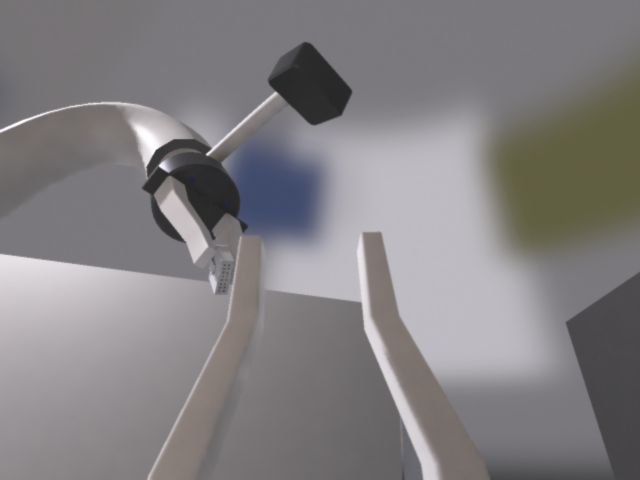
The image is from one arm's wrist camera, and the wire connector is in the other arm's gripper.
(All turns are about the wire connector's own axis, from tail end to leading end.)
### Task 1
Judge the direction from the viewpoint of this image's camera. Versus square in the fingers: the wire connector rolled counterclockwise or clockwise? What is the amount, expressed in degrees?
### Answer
28° counterclockwise

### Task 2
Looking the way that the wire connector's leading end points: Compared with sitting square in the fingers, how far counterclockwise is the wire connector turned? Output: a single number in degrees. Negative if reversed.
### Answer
-28

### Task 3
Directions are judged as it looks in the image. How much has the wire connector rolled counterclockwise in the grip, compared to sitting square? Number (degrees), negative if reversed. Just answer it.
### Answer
28

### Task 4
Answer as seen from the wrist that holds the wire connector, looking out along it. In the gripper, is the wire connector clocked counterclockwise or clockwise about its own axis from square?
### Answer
Clockwise
